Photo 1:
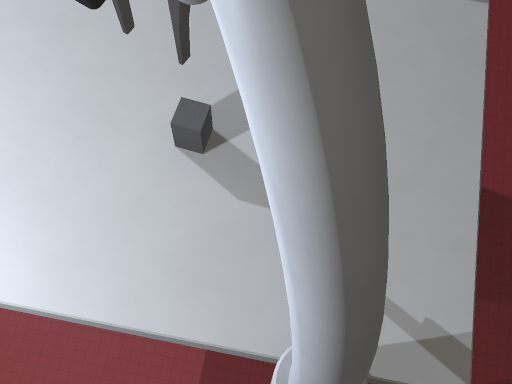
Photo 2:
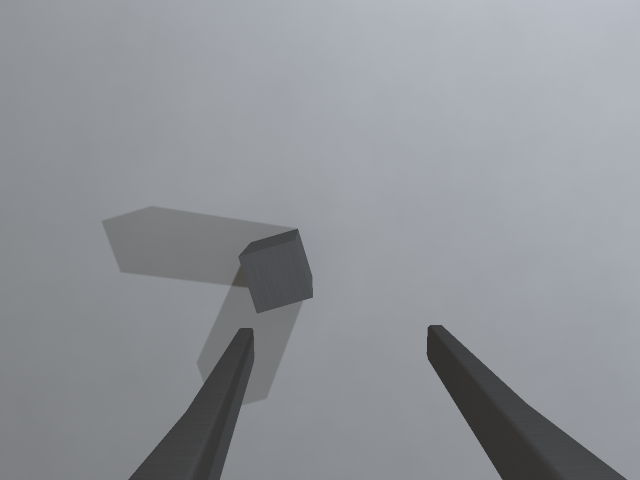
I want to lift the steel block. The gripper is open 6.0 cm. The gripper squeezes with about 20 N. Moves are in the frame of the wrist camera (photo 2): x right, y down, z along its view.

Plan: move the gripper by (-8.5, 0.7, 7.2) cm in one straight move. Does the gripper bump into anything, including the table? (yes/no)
no
